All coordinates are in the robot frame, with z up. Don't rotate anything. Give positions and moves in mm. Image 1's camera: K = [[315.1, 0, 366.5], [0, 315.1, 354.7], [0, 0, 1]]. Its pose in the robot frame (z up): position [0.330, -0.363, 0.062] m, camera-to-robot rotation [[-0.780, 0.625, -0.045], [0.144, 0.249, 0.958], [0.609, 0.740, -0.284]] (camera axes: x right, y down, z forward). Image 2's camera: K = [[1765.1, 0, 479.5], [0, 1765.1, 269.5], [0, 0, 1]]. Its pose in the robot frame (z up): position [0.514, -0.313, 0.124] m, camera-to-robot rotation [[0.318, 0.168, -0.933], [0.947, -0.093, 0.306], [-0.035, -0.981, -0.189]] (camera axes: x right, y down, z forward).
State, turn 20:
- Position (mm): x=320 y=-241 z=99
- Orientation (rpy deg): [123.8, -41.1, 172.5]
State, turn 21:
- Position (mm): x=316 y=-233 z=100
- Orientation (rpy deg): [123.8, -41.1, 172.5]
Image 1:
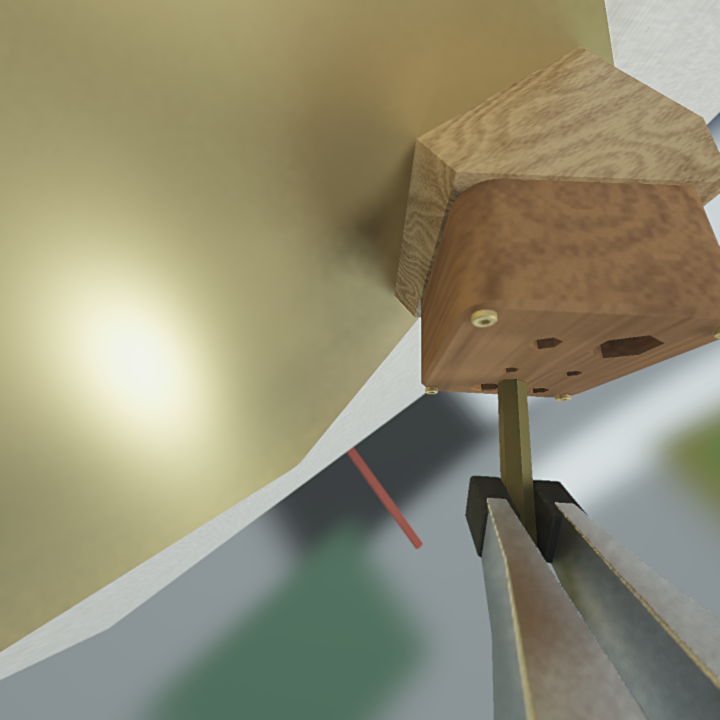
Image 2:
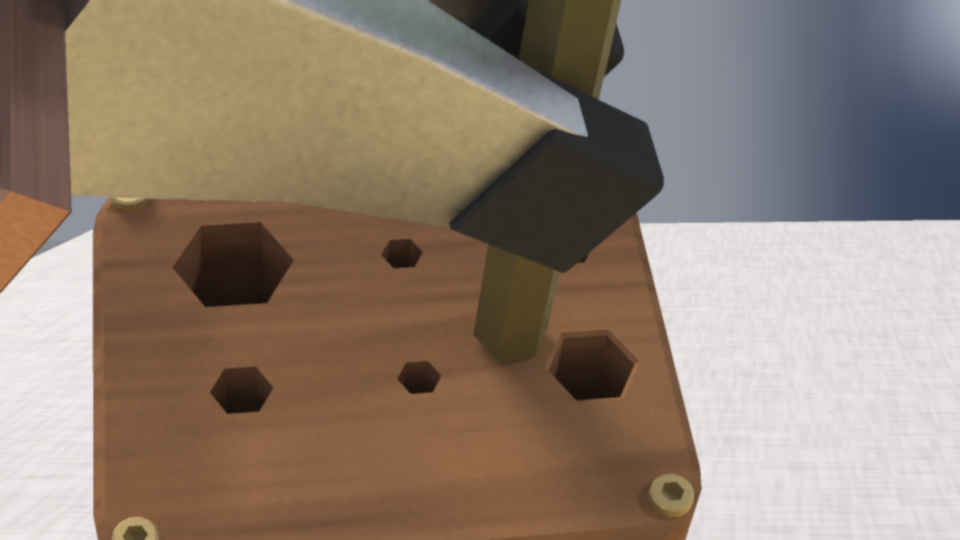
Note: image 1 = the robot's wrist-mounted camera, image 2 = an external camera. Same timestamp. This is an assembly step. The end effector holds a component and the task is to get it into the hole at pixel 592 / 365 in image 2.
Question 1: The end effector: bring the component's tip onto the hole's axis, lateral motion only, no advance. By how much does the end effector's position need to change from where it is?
x=6 y=10 z=-4
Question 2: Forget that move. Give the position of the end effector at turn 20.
x=320 y=-241 z=99
